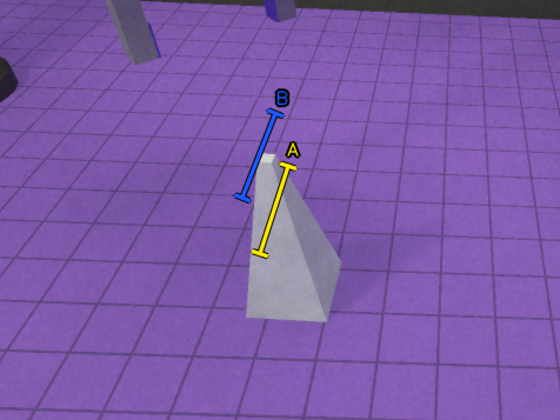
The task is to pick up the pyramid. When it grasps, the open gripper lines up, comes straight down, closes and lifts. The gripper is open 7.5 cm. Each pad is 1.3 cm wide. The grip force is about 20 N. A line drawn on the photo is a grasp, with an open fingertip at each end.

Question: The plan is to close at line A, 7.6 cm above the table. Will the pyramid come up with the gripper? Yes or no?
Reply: Yes
